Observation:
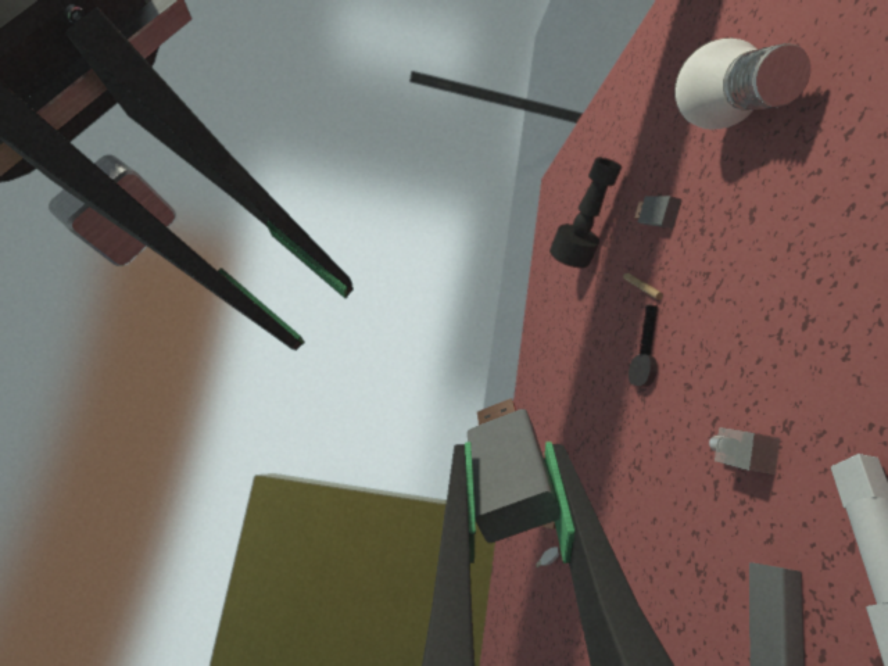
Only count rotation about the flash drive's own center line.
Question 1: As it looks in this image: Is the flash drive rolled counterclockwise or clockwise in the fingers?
counterclockwise
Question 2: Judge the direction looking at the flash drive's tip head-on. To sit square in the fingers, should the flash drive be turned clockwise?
no
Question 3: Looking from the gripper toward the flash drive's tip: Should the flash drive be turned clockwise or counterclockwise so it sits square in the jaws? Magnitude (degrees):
23.3° clockwise
